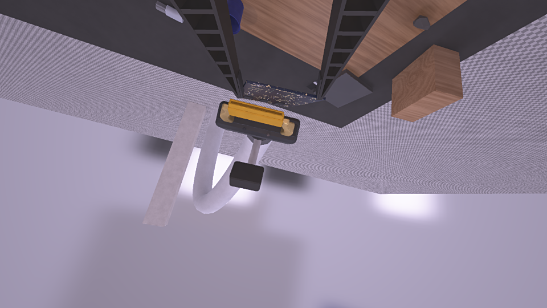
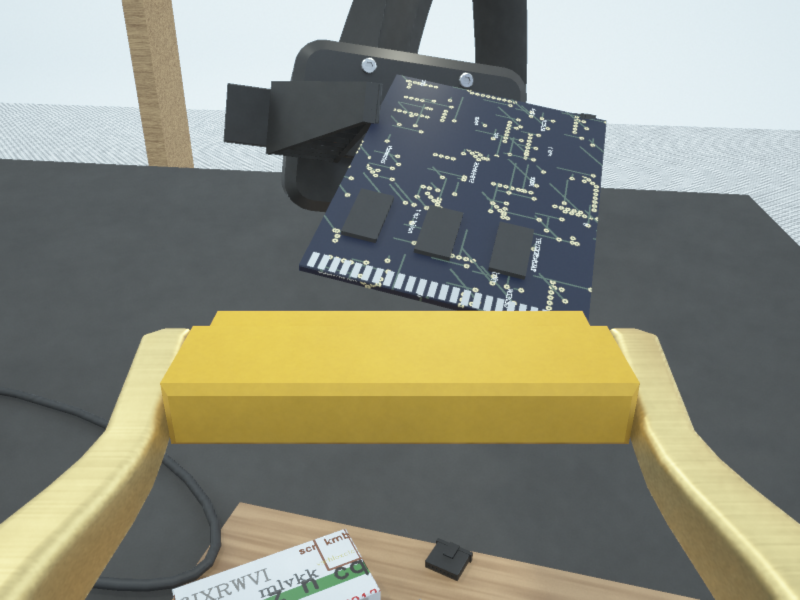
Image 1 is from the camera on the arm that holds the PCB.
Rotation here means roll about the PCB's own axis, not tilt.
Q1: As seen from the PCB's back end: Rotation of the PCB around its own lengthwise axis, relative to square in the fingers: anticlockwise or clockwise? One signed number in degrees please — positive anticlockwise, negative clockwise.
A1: -7
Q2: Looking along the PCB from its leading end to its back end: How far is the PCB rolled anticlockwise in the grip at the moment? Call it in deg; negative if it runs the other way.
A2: 7
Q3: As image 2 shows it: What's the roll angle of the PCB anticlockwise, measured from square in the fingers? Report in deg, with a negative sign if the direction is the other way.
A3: 7
